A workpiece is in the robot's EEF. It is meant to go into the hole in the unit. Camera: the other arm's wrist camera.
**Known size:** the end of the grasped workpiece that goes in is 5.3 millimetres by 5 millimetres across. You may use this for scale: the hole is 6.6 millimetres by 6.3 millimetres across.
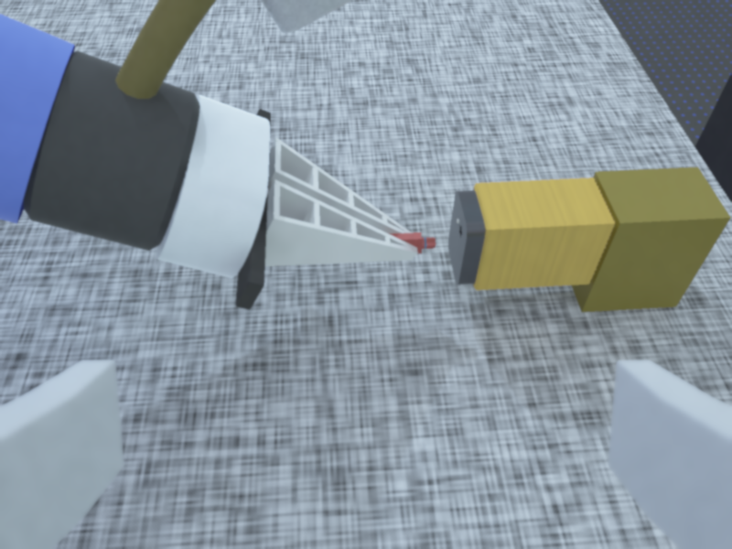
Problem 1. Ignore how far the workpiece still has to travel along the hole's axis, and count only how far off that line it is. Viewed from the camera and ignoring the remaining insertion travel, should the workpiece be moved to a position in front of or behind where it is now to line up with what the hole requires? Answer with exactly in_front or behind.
in_front

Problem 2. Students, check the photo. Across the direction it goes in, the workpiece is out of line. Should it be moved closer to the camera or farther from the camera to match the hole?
Closer

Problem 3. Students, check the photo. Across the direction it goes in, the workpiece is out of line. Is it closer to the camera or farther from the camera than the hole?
Farther

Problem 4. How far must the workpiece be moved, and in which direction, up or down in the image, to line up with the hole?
4.6 mm up

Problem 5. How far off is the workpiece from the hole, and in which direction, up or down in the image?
4.6 mm down

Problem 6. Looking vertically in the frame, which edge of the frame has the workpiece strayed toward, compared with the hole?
The bottom edge
